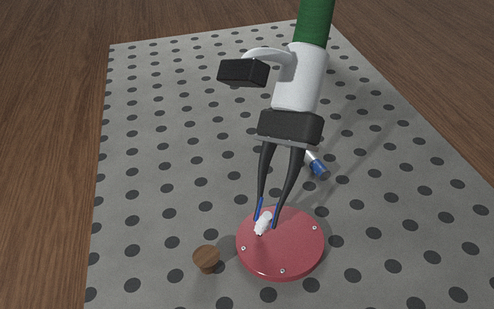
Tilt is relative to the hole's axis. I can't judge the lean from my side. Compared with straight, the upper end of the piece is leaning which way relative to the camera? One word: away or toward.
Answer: toward
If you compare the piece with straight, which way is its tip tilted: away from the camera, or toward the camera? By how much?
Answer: Away from the camera, 15 degrees
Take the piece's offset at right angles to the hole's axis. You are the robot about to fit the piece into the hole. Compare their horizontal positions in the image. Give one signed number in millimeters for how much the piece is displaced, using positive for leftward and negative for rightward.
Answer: +3.2 mm
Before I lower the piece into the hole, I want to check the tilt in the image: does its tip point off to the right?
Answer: No
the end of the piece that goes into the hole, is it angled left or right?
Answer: left
